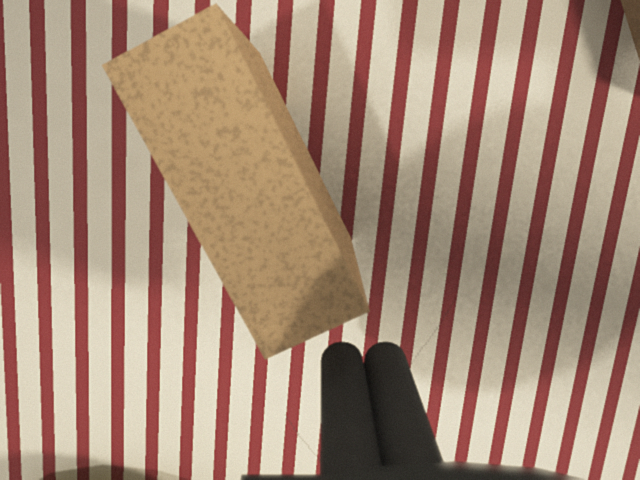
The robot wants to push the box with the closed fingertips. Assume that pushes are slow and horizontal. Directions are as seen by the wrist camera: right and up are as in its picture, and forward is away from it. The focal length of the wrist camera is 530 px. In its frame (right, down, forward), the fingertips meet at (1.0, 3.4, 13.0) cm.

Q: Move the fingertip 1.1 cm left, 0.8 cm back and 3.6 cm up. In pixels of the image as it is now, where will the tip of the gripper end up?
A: (316, 232)

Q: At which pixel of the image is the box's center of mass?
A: (261, 176)

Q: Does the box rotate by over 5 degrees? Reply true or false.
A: true
